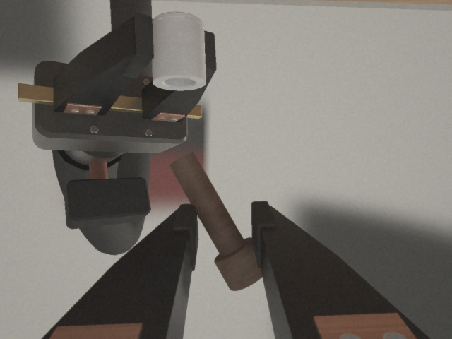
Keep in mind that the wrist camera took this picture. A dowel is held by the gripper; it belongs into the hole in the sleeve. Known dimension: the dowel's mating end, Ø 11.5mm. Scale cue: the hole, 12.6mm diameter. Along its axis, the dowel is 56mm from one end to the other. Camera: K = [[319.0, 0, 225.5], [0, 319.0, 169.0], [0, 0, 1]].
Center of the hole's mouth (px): [179, 83]
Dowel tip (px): [181, 159]
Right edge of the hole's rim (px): [195, 83]
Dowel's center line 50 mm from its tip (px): [242, 265]
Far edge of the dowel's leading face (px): [182, 160]
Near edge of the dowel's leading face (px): [181, 157]
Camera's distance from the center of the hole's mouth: 13.5 cm
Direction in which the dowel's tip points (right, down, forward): [-0.50, -0.87, 0.03]
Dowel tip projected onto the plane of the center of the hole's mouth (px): [179, 85]
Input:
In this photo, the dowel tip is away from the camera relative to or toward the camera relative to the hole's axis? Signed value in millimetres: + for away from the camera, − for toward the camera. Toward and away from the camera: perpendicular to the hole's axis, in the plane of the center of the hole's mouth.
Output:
+2.6
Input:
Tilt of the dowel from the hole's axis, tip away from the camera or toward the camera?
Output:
Away
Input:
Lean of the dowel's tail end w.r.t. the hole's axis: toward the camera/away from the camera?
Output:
Toward
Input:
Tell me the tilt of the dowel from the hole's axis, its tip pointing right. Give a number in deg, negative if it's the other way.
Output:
-28
